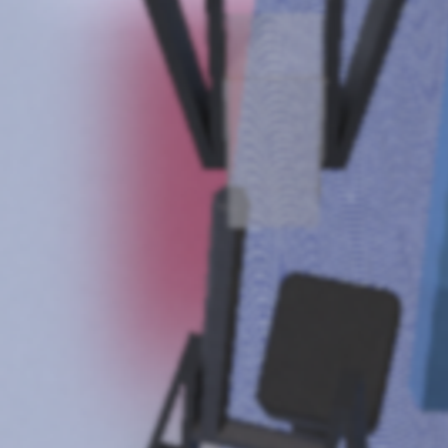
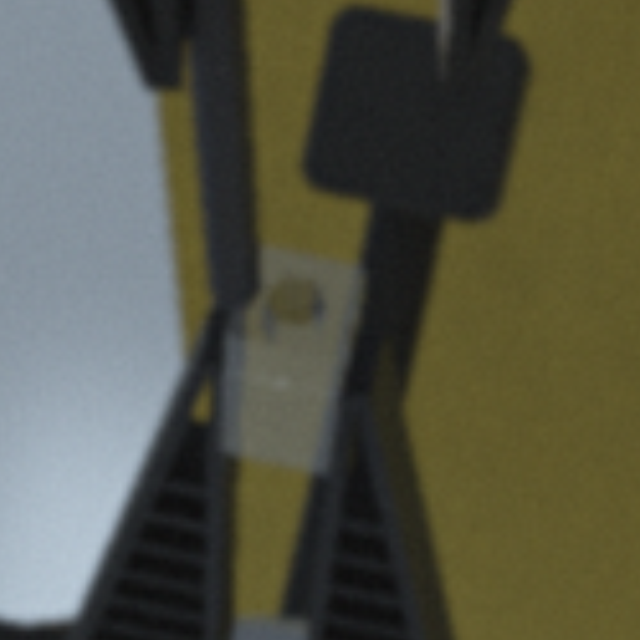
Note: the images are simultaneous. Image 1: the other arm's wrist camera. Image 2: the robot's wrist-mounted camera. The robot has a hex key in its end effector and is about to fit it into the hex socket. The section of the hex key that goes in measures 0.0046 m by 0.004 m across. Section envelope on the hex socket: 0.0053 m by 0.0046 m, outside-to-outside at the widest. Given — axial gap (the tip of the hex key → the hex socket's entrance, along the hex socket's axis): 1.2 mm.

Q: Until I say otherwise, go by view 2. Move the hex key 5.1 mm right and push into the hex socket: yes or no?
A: No. Tilt the hex key's rear end 4 deg right and 6 deg to the near side, pivoting on its tip. Roll it 13 deg clockwise, as seen from its rear end. Then make that move, and slide it straight in.
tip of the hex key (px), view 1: (231, 196)
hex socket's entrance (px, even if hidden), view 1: (274, 195)
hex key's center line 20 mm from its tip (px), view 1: (221, 307)
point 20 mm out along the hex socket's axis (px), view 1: (274, 296)
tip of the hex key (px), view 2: (235, 291)
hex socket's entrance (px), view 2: (295, 301)
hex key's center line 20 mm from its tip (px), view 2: (224, 142)
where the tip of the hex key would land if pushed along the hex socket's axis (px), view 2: (235, 298)
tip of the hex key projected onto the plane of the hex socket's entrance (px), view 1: (231, 189)
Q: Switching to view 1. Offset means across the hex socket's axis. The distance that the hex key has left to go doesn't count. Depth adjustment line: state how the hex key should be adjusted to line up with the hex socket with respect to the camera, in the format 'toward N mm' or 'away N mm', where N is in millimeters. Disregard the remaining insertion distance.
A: toward 1.0 mm
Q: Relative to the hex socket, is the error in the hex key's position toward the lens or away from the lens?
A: Away from the lens
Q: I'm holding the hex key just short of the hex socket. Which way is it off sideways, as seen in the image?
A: Left.
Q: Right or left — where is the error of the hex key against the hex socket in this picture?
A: Left
